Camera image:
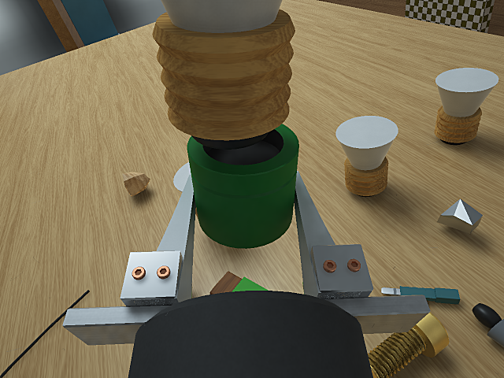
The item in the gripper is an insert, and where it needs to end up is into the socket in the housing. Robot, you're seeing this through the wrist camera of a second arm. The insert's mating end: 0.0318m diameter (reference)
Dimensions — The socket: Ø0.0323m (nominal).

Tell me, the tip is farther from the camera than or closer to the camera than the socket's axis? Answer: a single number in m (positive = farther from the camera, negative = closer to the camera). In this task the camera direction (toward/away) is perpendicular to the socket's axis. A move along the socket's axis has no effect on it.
-0.001
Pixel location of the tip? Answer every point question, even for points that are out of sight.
(230, 127)
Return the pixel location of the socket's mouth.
(243, 141)
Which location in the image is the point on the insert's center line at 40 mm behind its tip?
(223, 12)
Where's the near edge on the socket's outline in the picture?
(244, 165)
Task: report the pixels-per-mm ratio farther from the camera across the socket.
1.3
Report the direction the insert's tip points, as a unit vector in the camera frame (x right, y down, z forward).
[0.01, 0.76, 0.65]
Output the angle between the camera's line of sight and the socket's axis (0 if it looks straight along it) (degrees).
58°
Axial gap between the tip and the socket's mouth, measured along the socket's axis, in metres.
0.007 m
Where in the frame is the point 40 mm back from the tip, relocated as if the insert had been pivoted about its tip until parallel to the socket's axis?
(223, 11)
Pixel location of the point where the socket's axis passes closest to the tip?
(242, 126)
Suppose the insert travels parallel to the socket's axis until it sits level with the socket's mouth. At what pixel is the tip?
(230, 142)
